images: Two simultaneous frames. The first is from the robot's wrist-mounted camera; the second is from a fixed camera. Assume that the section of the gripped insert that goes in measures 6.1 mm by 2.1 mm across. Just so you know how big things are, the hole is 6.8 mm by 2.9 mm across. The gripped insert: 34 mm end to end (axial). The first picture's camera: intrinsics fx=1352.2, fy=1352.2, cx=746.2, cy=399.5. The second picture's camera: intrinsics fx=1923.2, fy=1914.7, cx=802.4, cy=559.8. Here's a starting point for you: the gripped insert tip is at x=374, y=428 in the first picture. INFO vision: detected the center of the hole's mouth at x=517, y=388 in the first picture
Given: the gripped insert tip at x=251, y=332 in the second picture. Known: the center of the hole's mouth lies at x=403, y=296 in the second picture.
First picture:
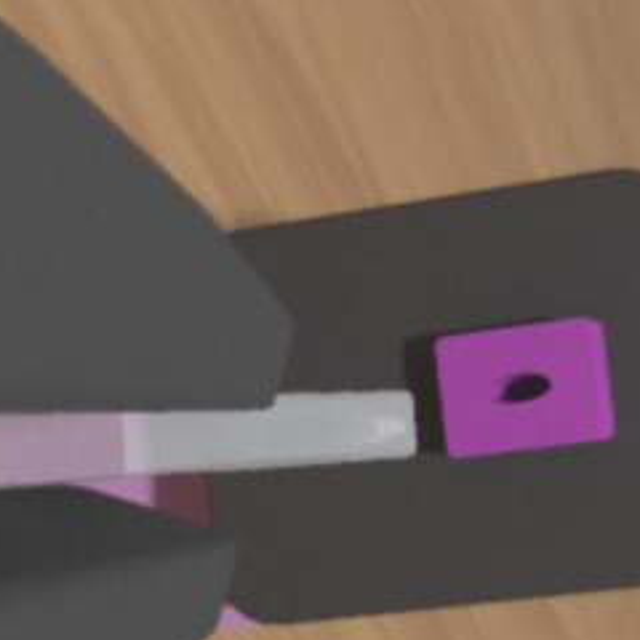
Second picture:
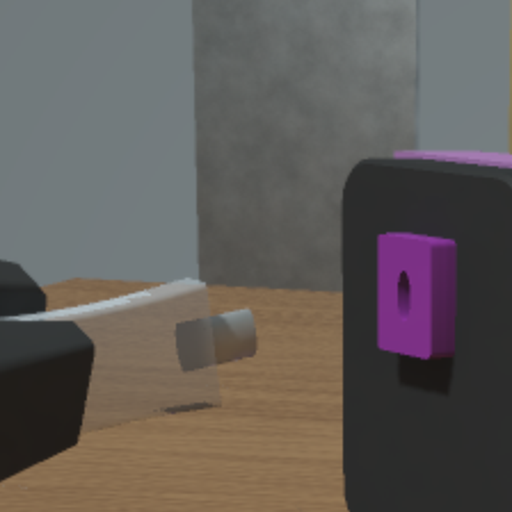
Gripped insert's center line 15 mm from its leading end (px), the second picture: x=140, y=357
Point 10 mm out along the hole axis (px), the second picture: x=340, y=299
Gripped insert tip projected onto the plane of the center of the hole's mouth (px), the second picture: x=419, y=321
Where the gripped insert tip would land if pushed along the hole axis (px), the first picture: x=493, y=426
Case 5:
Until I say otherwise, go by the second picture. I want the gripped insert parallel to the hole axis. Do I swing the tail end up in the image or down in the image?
Up
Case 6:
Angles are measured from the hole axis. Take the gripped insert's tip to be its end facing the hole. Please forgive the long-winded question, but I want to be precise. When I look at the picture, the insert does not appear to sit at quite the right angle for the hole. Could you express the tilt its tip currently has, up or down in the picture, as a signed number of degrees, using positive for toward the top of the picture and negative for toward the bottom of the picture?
+8°
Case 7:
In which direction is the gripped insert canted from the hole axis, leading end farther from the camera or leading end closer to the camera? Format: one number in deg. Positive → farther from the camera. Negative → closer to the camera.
-1
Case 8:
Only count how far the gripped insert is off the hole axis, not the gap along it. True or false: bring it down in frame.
False
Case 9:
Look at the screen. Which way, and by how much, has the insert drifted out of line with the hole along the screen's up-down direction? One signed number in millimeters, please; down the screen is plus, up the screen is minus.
+3 mm
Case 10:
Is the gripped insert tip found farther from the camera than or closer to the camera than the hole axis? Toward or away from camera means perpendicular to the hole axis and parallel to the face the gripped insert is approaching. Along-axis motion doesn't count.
Closer
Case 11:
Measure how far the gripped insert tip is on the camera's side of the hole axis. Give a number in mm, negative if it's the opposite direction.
3
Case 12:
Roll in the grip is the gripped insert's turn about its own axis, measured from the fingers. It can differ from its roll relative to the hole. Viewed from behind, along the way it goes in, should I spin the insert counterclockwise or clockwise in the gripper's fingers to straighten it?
clockwise
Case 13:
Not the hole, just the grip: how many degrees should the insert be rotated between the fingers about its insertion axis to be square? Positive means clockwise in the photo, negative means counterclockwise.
20°
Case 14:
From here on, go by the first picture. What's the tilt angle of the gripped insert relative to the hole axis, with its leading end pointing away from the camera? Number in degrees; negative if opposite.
-8
